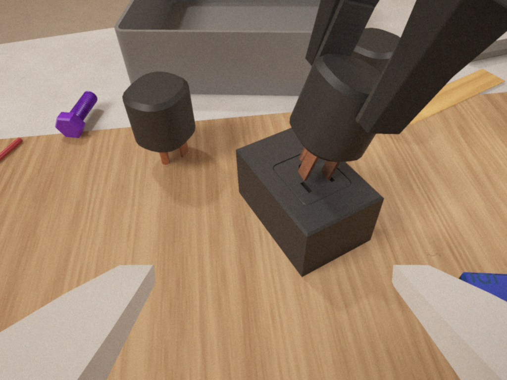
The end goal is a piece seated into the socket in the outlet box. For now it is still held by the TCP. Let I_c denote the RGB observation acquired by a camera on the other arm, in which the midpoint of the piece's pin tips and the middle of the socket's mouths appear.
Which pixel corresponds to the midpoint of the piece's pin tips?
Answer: (308, 168)

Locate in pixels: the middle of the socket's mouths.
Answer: (311, 174)

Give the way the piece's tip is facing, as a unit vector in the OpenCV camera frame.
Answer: [-0.30, 0.70, 0.65]

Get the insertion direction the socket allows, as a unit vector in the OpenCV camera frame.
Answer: [0.02, 0.67, 0.74]

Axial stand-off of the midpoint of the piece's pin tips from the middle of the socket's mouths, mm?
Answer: 2.6 mm

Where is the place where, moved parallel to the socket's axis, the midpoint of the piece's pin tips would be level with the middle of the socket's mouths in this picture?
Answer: (308, 172)

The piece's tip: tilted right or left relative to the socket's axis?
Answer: Left

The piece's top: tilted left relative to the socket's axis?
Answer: No

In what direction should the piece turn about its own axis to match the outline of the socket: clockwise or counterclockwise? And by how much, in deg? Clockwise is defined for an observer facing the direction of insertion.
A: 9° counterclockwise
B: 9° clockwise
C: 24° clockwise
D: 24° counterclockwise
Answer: A

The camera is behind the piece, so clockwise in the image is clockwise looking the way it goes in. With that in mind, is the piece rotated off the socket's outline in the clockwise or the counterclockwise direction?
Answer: It's rotated off in the clockwise direction.

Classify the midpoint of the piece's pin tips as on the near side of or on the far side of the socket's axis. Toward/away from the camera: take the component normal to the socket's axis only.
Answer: Far side

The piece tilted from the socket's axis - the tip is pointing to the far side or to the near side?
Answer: Near side

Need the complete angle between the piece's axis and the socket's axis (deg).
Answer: 19
